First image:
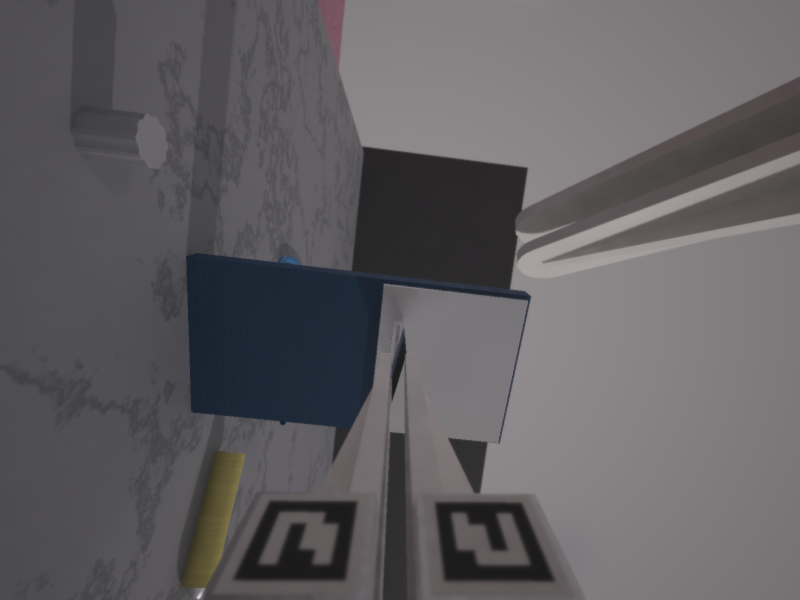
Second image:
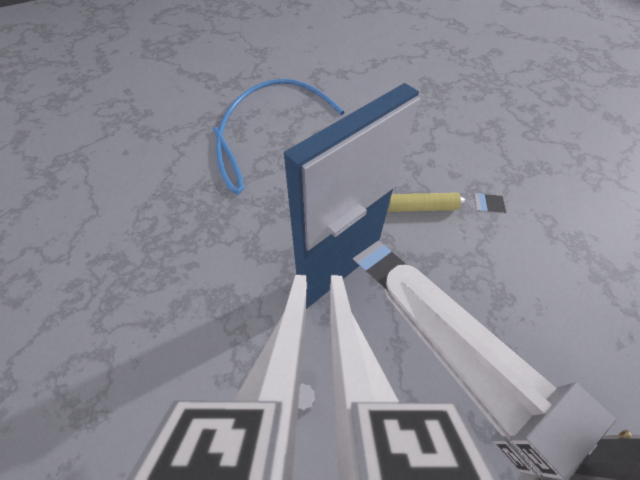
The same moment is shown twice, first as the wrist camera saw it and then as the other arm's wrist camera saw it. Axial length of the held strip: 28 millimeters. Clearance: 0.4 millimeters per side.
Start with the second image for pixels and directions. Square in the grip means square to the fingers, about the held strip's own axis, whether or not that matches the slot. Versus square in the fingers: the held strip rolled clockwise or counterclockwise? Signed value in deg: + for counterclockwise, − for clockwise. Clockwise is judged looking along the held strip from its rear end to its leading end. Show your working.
Across its leading end, its midline runs from (353, 258) to (378, 241)
Square in the fingers, that would run from (352, 260) to (378, 238)
So it's rolled about 15° clockwise
Answer: -15

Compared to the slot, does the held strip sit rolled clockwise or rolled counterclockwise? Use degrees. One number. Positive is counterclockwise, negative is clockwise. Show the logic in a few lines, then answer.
Across its leading end, its midline runs from (353, 258) to (378, 241)
Matched to the slot, that would run from (352, 259) to (378, 239)
So it's rolled about 9° clockwise
Answer: -9

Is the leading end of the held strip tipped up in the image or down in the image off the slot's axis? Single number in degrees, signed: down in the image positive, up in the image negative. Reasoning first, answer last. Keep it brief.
Leading end at (366, 249)
10 mm back along its center line: (379, 260)
If it were straight, that would be at (378, 261)
The difference has a component of 0.2 px up in the image
At about 1.82 px/mm, that's 0.2 / 1.82 = 0.1 mm
Its rear end leans asin(0.1 / 10) = 1° that way, so its leading end points down in the image
Answer: +1

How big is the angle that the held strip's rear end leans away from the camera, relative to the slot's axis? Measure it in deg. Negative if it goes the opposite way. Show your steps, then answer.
If it were straight, the held strip would be seen about 72° from end-on
It's seen about 71° from end-on
Its rear end leans 72 - 71 = 1° toward the camera, so its leading end points away from the camera
Answer: -1

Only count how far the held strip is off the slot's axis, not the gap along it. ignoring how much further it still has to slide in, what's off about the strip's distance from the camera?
it's too close

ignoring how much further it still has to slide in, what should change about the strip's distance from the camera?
make it farther
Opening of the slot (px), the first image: (395, 347)
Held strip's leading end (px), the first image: (397, 350)
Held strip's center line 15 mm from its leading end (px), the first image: (397, 366)
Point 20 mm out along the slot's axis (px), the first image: (394, 366)
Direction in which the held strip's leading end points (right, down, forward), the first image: [-0.03, -0.28, 0.96]
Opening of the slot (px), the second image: (351, 223)
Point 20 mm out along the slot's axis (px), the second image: (375, 245)
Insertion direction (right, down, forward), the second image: [-0.67, -0.62, 0.41]
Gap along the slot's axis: 18.5 mm
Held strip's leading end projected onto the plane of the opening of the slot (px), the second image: (343, 229)
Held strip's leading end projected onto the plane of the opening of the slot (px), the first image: (397, 335)
